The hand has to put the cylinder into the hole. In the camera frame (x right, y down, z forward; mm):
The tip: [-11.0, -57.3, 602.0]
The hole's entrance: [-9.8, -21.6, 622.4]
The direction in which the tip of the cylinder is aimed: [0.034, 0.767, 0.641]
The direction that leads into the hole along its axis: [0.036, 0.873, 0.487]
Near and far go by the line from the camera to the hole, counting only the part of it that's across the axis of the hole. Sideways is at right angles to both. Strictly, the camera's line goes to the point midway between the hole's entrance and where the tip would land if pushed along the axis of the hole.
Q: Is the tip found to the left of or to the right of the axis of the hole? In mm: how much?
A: 0 mm
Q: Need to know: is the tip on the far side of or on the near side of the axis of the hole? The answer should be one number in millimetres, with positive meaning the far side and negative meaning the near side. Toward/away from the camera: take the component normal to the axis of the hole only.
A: 0
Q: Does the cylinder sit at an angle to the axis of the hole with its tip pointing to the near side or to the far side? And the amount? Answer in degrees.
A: Far side, 11°
